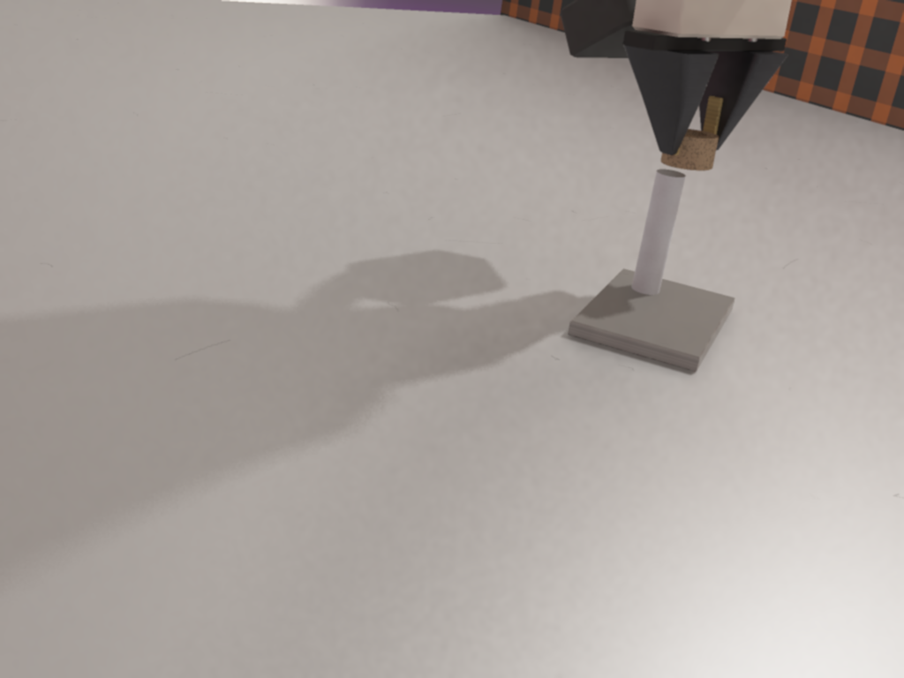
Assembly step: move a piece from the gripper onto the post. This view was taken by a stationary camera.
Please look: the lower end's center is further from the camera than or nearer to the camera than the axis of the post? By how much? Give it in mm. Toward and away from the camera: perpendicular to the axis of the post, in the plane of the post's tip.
7 mm further
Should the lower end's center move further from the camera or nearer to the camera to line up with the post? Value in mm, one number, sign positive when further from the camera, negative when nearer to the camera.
-7
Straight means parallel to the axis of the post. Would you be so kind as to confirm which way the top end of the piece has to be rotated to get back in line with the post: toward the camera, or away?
Toward
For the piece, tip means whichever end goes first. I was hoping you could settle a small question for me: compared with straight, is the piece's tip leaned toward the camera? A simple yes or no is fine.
Yes
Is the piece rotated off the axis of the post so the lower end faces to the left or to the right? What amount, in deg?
3° right
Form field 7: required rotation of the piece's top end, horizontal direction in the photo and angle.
Right, 3°
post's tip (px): [671, 173]
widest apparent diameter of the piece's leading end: 52 px
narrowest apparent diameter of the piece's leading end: 10 px
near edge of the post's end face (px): [670, 176]
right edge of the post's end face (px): [685, 175]
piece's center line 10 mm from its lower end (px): [690, 143]
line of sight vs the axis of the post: 77°
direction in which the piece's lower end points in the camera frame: [-0.09, 0.92, 0.37]
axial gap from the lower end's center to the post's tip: 4 mm
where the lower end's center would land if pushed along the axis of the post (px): [684, 172]
